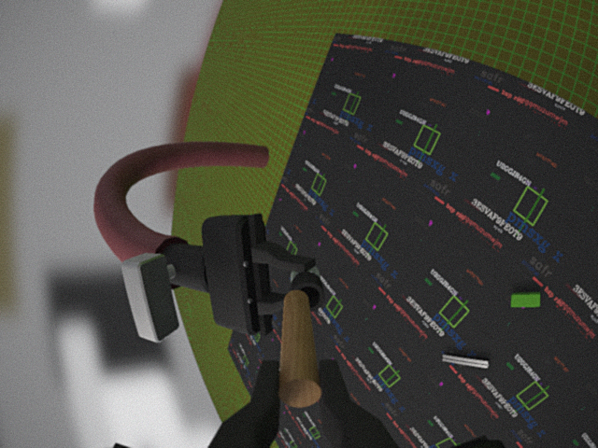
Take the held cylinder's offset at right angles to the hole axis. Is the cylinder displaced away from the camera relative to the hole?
No

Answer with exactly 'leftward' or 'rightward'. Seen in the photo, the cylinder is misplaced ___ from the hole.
leftward

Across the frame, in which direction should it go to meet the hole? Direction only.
right
